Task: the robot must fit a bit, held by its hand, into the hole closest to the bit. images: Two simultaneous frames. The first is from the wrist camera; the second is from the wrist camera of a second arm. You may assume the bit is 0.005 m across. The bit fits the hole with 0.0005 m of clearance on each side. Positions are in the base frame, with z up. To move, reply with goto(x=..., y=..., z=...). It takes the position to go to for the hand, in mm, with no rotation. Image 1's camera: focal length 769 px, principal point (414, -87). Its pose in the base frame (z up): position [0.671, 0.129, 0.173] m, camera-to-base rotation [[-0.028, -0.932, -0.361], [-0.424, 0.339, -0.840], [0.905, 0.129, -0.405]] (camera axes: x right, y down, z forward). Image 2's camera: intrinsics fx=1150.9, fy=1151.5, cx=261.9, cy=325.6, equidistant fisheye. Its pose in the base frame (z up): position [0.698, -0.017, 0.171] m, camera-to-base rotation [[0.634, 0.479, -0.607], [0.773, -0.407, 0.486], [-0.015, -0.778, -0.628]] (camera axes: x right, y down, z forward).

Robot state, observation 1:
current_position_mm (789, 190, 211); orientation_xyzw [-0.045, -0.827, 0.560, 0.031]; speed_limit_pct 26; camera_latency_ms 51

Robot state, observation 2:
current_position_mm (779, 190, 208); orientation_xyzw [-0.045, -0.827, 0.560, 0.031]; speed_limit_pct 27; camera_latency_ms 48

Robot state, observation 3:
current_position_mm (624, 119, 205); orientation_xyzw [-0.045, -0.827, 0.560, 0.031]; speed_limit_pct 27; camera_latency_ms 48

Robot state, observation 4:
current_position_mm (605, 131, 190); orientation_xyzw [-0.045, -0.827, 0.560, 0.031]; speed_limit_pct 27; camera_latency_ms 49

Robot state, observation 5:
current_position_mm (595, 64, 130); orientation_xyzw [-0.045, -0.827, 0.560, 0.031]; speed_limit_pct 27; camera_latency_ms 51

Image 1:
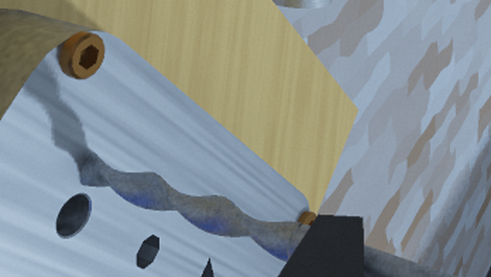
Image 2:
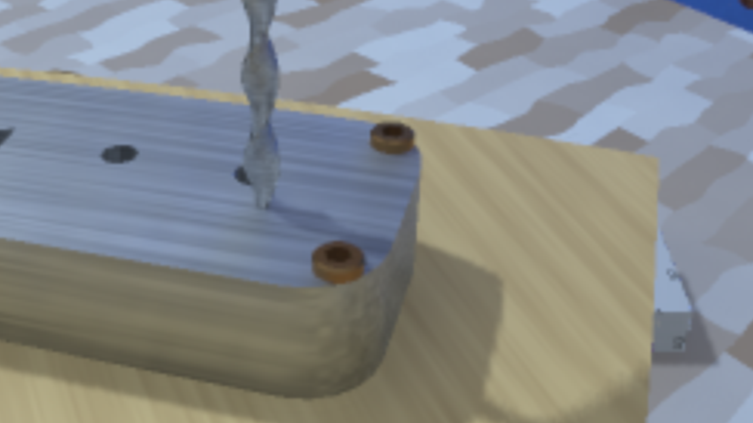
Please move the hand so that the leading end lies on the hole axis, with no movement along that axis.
goto(x=589, y=68, z=130)

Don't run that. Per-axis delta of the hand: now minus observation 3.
(-29, -55, -75)

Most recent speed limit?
27%
